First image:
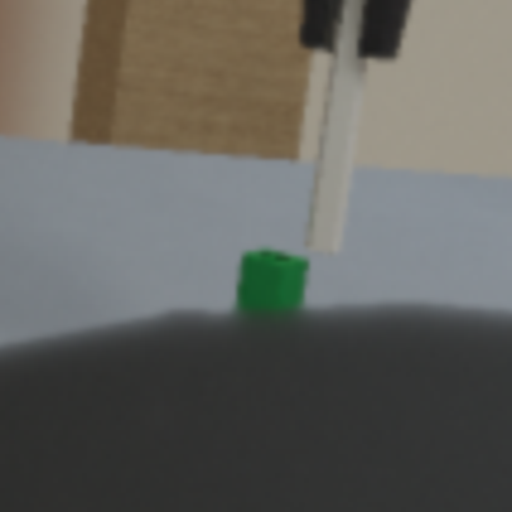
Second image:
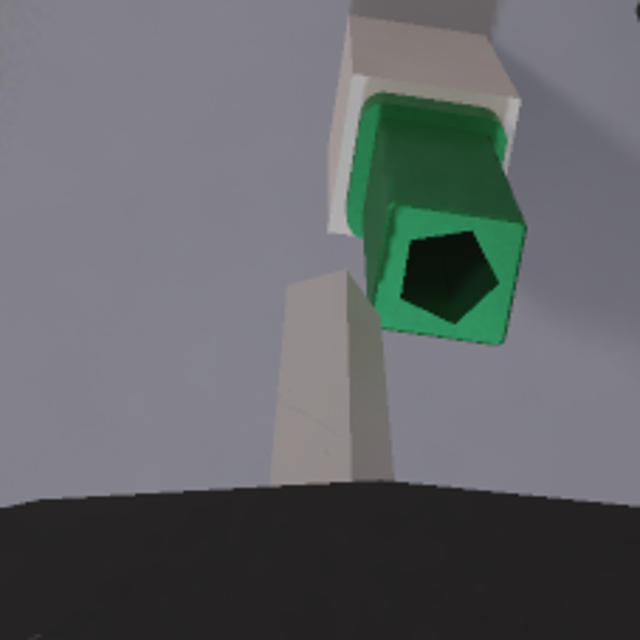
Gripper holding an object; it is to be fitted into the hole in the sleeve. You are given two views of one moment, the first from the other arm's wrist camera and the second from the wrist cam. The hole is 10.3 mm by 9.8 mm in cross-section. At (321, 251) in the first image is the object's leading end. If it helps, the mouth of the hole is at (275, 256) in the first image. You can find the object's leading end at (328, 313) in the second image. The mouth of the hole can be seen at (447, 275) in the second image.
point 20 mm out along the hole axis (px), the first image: (285, 184)
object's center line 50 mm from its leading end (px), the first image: (347, 69)
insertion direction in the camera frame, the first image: [-0.14, 0.99, 0.06]
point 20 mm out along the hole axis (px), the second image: (463, 345)
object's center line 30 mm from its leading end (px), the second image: (327, 436)
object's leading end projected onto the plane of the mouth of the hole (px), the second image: (328, 301)
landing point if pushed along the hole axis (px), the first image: (320, 263)

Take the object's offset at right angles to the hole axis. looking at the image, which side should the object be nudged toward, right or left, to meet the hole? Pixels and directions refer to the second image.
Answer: right

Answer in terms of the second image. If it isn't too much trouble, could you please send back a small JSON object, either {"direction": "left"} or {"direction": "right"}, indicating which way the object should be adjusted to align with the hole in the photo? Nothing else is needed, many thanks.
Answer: {"direction": "right"}

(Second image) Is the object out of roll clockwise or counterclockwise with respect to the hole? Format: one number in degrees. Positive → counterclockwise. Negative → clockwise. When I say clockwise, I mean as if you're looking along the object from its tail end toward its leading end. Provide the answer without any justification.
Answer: 7

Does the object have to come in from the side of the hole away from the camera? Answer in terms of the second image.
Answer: Yes

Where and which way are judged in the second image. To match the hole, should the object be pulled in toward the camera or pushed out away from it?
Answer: Pulled in

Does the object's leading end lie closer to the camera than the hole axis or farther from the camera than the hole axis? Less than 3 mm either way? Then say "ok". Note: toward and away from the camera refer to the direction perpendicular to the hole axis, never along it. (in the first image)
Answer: ok

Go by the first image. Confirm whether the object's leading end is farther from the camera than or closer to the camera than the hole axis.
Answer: closer

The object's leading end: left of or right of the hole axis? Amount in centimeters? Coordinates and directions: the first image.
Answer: right, 1.23 cm

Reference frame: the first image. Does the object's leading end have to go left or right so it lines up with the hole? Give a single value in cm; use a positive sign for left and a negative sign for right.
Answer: 1.23
